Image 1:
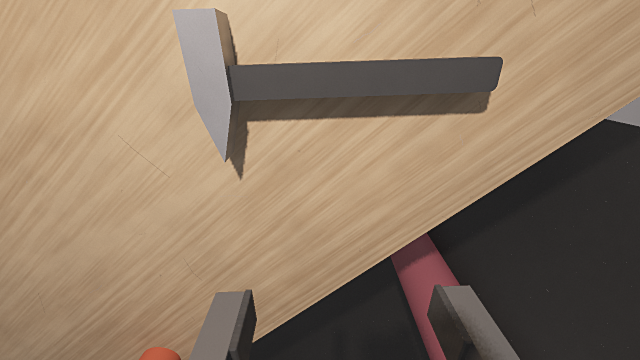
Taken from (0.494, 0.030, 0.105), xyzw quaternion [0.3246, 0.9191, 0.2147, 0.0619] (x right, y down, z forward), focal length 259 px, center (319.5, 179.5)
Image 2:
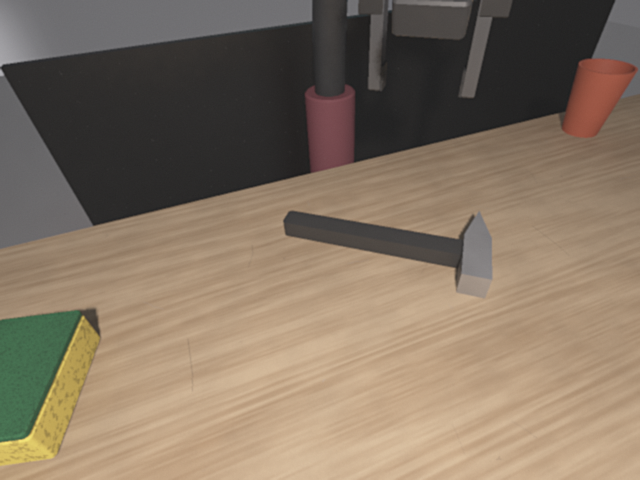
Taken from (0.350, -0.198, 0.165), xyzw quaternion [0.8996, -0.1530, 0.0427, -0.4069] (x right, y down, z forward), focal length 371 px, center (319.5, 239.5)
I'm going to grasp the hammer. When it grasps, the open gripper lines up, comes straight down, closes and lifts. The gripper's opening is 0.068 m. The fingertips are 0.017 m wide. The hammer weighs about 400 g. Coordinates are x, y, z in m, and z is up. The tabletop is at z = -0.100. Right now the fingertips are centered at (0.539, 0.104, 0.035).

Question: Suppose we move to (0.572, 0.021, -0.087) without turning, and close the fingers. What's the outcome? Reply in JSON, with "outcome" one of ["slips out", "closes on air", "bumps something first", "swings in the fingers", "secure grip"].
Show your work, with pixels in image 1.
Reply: Open fingertips: (174, 118) and (268, 117)
Their height above the table: 0.013 m
Way in: clear.
The fingers overlap it by 0.012 m from their tips.
Width at the pads: 0.022 m
Once gripped, the pads press on it about 15° from head-on.
Weight: about 400 g
Center of mass: (231, 78), 0.029 m horizontally from the middle of where it's gripped
The pads can hold that.
Answer: {"outcome": "secure grip"}

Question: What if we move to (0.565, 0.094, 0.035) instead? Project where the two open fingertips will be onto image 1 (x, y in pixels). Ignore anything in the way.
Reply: (189, 319) and (361, 314)

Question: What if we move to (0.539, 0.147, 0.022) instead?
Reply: (322, 327) and (460, 323)

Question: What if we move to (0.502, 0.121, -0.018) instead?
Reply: (345, 207) and (466, 205)

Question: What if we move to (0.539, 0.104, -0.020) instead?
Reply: (274, 221) and (391, 218)
